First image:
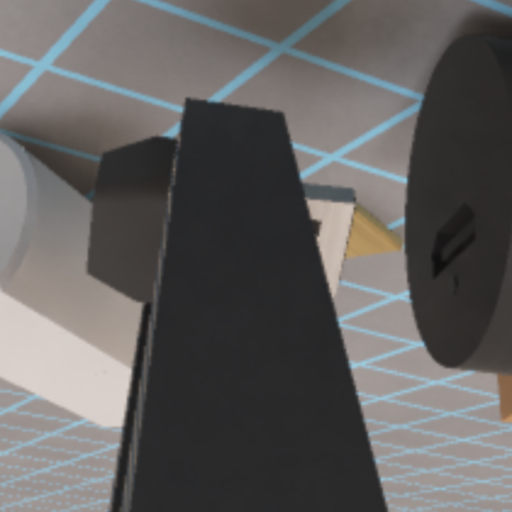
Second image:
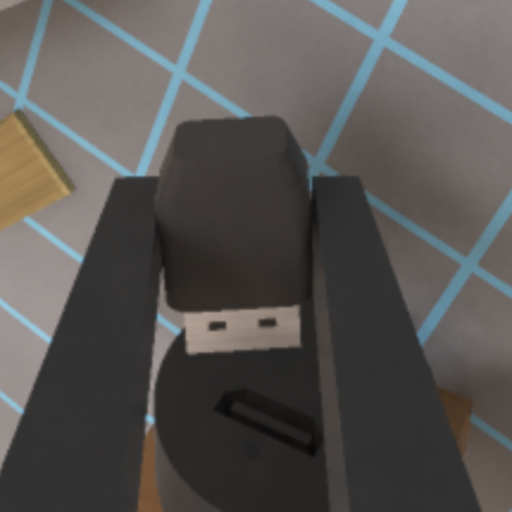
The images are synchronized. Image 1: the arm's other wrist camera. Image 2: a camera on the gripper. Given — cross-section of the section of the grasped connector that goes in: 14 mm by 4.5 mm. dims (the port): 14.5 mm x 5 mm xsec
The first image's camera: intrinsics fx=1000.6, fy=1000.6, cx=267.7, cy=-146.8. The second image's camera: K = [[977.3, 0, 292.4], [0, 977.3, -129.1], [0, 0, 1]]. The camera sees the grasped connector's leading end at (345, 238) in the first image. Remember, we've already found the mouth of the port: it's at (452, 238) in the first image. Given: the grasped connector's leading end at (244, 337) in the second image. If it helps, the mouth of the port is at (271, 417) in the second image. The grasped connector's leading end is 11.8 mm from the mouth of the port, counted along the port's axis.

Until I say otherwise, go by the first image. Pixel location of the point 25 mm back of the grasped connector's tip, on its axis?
(134, 216)
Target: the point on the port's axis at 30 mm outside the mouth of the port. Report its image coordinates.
(199, 204)
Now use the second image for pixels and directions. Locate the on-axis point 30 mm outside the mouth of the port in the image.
(276, 232)
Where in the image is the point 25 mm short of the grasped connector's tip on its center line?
(232, 170)
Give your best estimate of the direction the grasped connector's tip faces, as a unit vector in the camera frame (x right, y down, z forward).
[0.04, 0.94, 0.34]
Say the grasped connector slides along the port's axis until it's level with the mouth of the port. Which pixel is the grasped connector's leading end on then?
(243, 405)
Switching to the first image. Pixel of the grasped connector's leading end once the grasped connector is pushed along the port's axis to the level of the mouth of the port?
(440, 251)
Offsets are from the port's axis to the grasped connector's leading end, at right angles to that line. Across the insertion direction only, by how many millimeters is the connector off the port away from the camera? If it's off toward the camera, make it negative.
+3.7 mm
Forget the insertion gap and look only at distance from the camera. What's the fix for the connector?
Move it toward the camera.
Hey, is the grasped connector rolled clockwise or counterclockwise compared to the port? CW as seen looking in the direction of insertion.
Counterclockwise
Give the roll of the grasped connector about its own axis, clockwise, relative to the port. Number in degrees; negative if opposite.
-28
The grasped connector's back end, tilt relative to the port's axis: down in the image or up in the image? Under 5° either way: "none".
none
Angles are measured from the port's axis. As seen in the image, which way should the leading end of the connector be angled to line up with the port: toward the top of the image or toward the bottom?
bottom
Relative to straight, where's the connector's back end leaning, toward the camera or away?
It's leaning away from the camera.
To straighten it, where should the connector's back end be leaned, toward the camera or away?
It should be leaned toward the camera.
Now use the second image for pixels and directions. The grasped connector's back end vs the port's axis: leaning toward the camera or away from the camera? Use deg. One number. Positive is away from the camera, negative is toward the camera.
2
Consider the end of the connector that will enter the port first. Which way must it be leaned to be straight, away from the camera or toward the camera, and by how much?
Away from the camera, 2°
